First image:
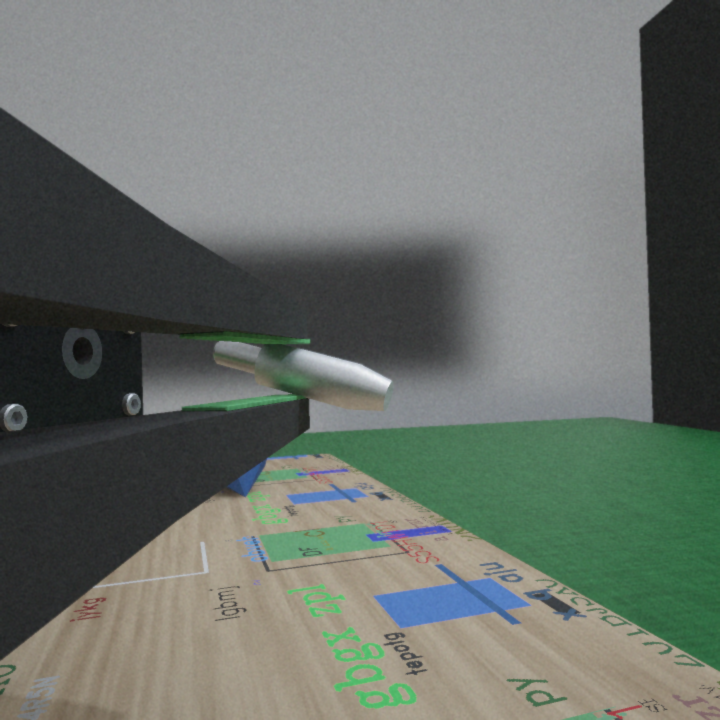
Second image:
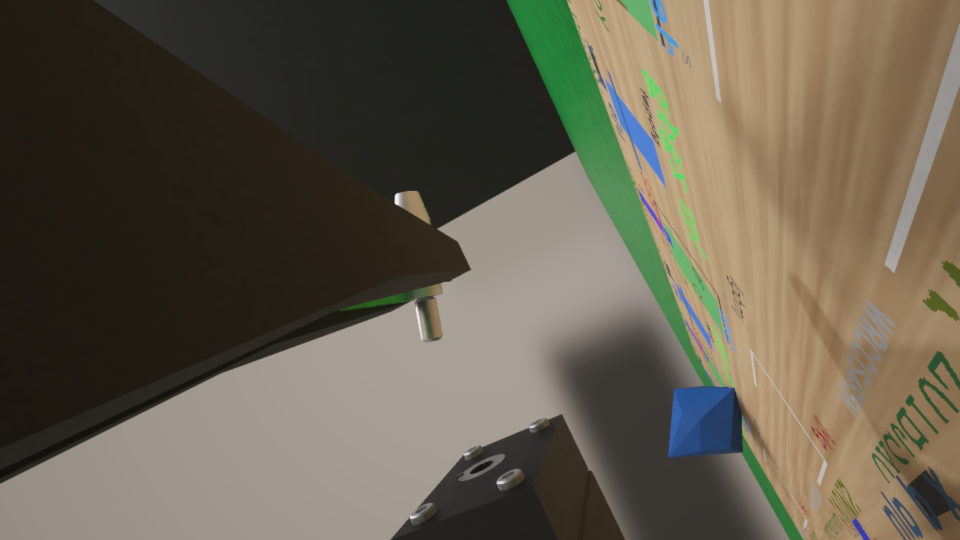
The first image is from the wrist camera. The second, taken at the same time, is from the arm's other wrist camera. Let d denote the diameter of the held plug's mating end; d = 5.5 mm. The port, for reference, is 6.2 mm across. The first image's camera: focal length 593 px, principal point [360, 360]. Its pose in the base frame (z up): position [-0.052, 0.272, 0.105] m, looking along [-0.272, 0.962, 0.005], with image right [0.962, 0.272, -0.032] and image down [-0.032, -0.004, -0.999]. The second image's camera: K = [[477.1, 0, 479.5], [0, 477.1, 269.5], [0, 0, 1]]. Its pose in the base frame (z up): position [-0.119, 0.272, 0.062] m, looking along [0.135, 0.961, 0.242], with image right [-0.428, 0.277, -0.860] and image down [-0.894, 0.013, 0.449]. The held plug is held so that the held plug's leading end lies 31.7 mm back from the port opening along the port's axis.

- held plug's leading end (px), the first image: [218, 350]
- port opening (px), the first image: [82, 351]
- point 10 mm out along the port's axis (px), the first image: [121, 349]
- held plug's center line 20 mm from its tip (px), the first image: [305, 373]
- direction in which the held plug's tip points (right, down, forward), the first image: [-0.93, -0.24, 0.26]
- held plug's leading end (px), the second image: [432, 340]
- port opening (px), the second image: [481, 467]
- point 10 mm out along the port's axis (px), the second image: [463, 427]
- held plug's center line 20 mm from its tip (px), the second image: [418, 261]
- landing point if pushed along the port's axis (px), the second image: [487, 462]
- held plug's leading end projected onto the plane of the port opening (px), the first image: [90, 355]
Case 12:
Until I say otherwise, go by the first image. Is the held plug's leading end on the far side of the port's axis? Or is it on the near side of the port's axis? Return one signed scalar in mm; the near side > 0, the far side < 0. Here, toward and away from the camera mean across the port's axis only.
-2
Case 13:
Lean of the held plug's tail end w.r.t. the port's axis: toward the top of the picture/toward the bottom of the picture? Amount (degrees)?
16° down
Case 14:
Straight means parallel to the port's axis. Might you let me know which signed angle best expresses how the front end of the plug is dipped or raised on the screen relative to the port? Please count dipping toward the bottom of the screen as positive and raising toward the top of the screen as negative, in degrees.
-16°
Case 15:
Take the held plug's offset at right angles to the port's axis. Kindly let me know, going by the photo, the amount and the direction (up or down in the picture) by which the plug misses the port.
Down, 1 mm
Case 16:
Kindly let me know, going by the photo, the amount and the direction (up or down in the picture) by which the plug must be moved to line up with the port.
Up, 1 mm
